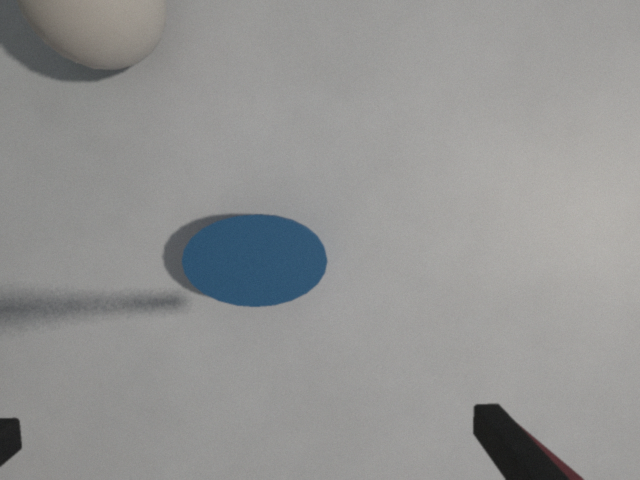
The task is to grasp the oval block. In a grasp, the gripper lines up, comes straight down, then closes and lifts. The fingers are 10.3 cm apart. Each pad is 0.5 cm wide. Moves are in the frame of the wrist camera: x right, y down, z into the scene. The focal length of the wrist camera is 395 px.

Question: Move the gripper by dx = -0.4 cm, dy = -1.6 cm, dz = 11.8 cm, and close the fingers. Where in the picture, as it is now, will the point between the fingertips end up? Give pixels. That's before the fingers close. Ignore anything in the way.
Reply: [281, 289]

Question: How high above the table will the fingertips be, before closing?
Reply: 1.0 cm

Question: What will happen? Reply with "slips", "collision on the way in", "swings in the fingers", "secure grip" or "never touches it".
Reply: slips

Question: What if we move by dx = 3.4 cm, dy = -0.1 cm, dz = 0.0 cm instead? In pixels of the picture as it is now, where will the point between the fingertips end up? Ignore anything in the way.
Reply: [400, 423]

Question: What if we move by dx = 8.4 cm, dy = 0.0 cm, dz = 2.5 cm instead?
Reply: [552, 386]

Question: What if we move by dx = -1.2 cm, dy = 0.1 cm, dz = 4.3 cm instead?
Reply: [238, 368]
